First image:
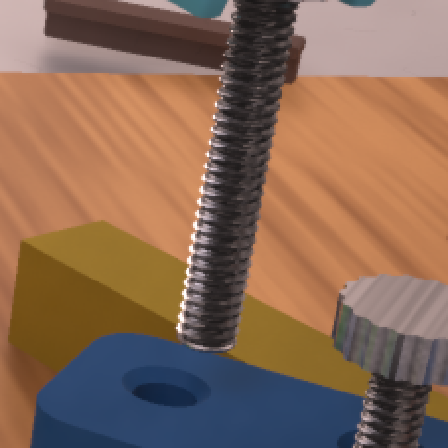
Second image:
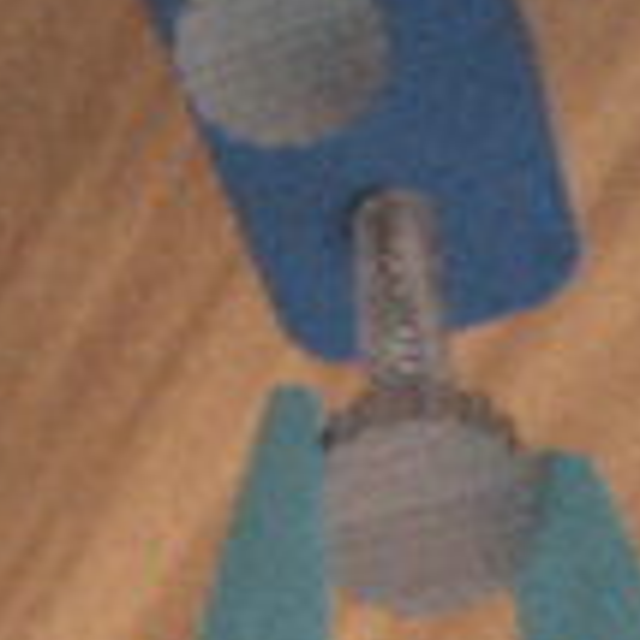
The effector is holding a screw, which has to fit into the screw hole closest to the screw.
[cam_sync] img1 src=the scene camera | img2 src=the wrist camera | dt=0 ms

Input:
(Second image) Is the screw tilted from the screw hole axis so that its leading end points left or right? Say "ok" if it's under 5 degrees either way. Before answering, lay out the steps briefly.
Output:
Leading end at (393, 224)
30 mm back along its center line: (412, 432)
If it were straight, that would be at (412, 432)
The difference has a component of 0.2 px right
At about 16.12 px/mm, that's 0.2 / 16.12 = 0.0 mm
Its rear end leans asin(0.0 / 30) = 0° that way
Final answer: ok

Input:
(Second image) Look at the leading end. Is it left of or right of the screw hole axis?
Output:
Right

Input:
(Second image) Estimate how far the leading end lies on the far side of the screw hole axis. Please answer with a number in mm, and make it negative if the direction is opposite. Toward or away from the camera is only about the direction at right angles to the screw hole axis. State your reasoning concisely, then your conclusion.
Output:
The second image: leading end at (393, 224), screw hole at (383, 232)
The first image: leading end at (205, 340), screw hole at (166, 386)
Let g be the gap along the axis, d the offset away from the second image's camera, and s the offset to the right in the second image
s ≈ 0.8 mm
In the second image it looks -0.6 mm out along the axis: 0.44 g + 0.9 d = -0.6
In the first image it looks 4.9 mm out along the axis: 0.9 g + 0.23 d - 0.37 s = 4.9
Solving: g = 6.8 mm, d = -4.0 mm
Final answer: -4.0
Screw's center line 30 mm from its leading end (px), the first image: (259, 41)
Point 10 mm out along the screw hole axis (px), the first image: (182, 295)
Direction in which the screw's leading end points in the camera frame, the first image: [-0.08, 0.88, 0.47]
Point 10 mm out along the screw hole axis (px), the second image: (388, 293)
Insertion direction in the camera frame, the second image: [0.02, -0.48, 0.88]
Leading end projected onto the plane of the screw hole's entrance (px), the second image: (390, 184)
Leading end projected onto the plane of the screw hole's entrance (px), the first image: (194, 403)

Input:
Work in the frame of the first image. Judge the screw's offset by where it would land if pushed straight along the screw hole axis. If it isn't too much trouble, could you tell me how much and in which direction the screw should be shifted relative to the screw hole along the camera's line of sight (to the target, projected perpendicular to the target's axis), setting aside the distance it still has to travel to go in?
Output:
2.7 mm away from the camera
